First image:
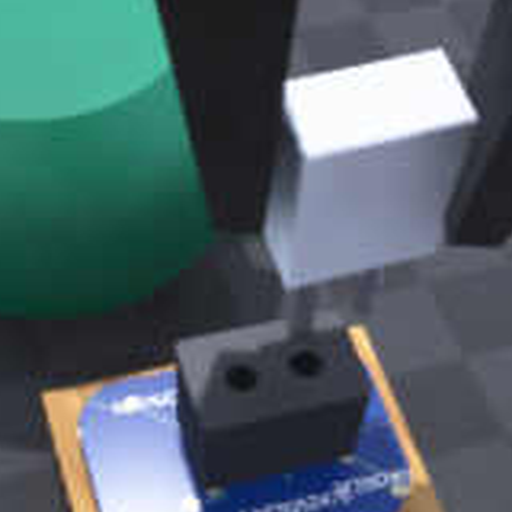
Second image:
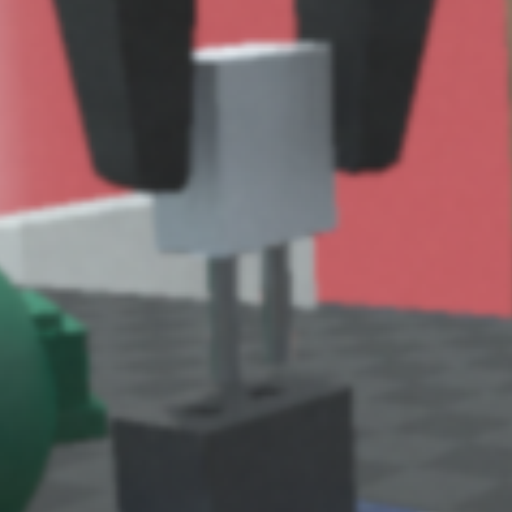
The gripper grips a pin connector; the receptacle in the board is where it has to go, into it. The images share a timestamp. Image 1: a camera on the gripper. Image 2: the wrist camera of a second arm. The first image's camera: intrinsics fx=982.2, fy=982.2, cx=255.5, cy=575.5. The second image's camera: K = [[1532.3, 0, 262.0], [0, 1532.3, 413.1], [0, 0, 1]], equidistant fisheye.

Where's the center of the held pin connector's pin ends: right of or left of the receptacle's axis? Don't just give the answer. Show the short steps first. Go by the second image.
Lower end at (253, 369), receptacle at (233, 399)
Gap along the axis ≈ 0.6 mm
Pushed straight in, it lands at (254, 375)
Its miss has a component of 22.2 px right
Scale that way ≈ 10.31 px/mm
Offset = 22.2 / 10.31 = 2.2 mm
Answer: right
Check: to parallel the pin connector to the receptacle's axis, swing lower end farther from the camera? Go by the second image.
no
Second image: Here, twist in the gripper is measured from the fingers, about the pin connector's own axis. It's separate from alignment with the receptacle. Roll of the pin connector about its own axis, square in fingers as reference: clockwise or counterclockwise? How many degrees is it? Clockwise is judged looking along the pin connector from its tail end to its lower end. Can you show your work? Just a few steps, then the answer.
Across its lower end, its midline runs from (242, 367) to (265, 371)
Square in the fingers, that would run from (246, 366) to (261, 372)
So it's rolled about 19° counterclockwise
Answer: counterclockwise, 19°
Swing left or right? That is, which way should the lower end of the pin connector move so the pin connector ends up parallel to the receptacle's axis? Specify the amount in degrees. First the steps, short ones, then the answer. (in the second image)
Lower end at (253, 369)
30 mm back along its center line: (241, 69)
If it were straight, that would be at (236, 68)
The difference has a component of 3.9 px right
At about 10.35 px/mm, that's 3.9 / 10.35 = 0.4 mm
Its tail end leans asin(0.4 / 30) = 1° that way, so its lower end points left
Answer: right, 1°
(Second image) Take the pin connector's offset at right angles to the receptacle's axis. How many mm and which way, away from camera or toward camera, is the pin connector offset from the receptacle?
10.3 mm away from the camera.
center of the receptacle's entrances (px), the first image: (274, 367)
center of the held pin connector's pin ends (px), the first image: (331, 313)
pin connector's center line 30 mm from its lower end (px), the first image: (371, 116)
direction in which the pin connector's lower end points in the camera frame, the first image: [-0.05, 0.36, 0.93]
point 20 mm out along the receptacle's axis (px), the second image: (220, 187)
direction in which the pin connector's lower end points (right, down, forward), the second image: [0.04, 0.95, 0.29]
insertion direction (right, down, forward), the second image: [0.05, 0.97, 0.23]
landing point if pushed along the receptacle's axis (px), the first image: (331, 316)
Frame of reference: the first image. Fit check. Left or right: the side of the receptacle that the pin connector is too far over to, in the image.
Right
